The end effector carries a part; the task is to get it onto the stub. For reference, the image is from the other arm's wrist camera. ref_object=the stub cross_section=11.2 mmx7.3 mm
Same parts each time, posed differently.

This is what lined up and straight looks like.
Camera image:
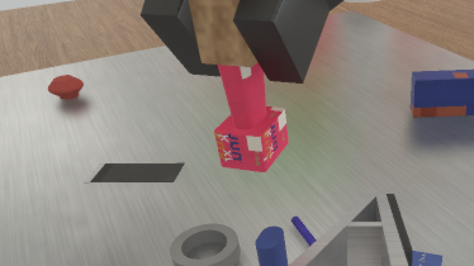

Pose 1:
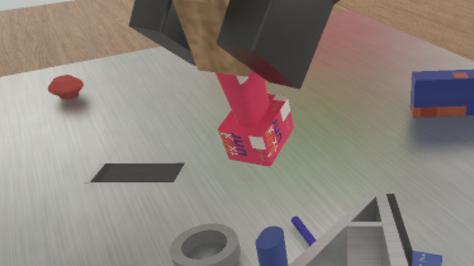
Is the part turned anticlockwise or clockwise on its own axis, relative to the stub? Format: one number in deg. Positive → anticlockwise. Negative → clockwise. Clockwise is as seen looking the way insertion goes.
-4
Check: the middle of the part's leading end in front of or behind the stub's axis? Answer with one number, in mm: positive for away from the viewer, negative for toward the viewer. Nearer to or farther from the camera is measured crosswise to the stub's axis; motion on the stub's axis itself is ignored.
4

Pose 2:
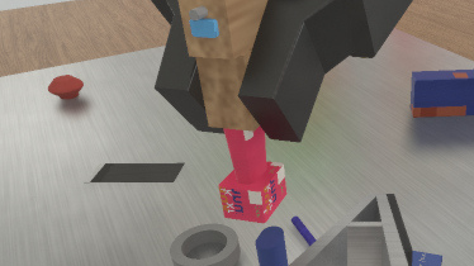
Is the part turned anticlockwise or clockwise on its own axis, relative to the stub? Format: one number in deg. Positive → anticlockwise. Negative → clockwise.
0
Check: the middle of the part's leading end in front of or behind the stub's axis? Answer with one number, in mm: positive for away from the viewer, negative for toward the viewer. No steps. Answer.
1

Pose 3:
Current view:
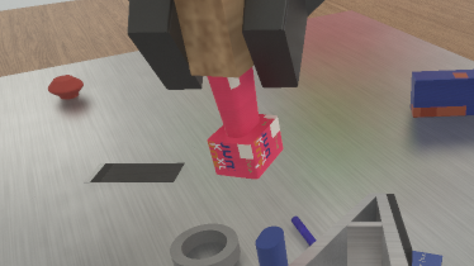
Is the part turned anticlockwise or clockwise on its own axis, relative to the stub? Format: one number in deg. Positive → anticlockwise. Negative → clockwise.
-2
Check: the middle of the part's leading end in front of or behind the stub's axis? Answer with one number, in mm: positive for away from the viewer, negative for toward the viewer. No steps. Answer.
2

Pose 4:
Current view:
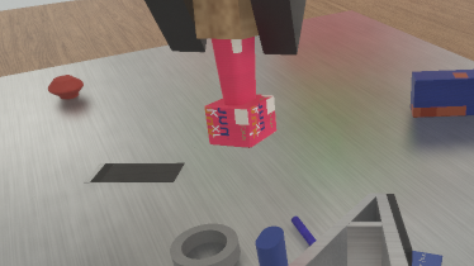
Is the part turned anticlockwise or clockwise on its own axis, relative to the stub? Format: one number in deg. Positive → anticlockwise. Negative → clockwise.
-1
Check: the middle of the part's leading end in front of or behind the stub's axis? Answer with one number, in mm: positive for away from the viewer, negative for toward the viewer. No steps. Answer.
9

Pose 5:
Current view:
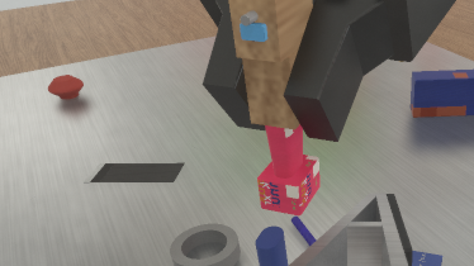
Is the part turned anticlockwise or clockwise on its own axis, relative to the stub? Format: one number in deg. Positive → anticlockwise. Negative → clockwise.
-2
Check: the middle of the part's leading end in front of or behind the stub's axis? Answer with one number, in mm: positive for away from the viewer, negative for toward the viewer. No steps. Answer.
5

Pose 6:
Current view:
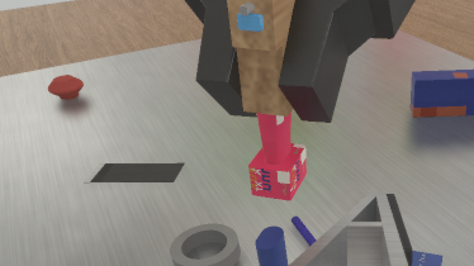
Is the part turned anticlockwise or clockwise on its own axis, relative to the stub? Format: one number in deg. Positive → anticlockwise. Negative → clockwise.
3
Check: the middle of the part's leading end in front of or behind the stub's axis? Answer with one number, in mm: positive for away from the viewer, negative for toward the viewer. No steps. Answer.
14

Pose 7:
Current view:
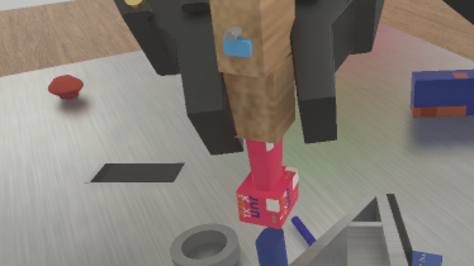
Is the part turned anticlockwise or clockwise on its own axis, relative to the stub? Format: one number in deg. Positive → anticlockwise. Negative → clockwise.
2
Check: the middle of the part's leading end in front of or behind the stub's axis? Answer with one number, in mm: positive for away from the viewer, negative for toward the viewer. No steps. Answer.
3
